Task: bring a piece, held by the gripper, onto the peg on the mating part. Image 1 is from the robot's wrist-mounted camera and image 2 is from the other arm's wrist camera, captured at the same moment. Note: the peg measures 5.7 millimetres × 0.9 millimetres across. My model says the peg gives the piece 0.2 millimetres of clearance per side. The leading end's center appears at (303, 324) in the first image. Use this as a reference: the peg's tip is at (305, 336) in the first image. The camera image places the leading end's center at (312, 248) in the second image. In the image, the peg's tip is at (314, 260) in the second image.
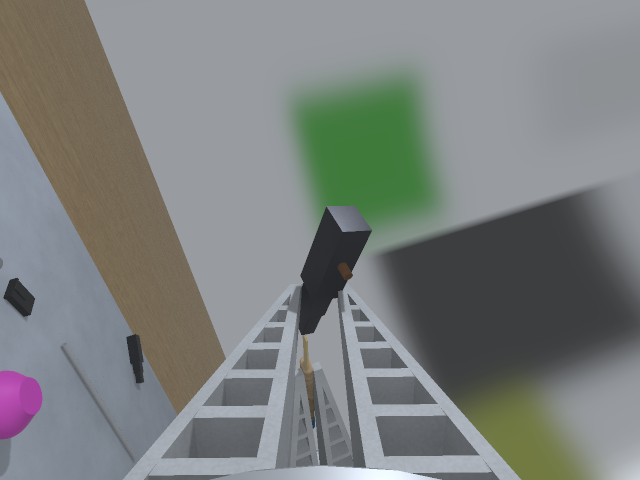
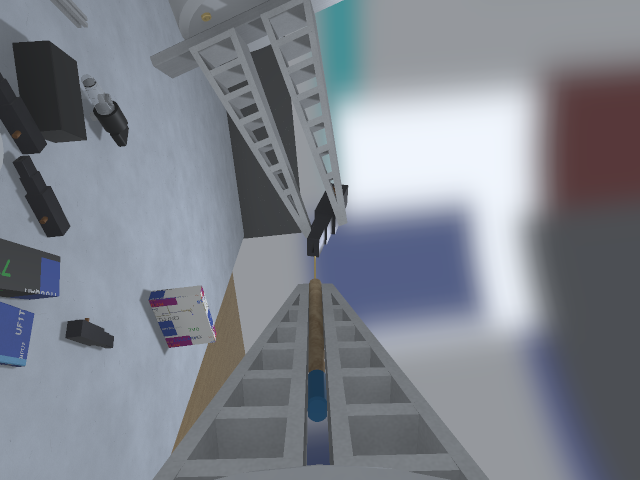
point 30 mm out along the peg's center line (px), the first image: (303, 292)
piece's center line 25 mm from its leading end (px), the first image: (319, 287)
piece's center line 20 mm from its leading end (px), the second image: (322, 227)
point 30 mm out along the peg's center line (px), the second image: (314, 233)
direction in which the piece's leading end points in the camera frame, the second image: [-0.25, 0.54, -0.80]
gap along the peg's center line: 11 mm
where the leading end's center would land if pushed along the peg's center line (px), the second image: (312, 259)
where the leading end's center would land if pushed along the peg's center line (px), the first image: (303, 339)
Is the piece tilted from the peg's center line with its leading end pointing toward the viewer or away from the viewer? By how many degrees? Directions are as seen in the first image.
away, 2 degrees
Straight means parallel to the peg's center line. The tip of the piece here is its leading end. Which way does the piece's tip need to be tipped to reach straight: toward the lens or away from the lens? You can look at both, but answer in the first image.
Toward the lens, by 2°.
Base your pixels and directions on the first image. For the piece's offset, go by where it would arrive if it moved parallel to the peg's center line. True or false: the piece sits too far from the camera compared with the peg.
False
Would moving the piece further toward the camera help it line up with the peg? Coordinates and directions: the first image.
No
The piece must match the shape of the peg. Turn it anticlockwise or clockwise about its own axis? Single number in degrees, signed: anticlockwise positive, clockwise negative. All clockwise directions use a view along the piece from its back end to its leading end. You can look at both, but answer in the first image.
-2
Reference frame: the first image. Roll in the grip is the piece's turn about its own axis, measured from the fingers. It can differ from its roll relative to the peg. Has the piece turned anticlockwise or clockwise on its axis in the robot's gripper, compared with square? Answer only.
anticlockwise
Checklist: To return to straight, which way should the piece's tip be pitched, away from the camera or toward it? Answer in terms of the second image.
The tip should be pitched 7° toward the camera.
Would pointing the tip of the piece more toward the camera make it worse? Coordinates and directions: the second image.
No
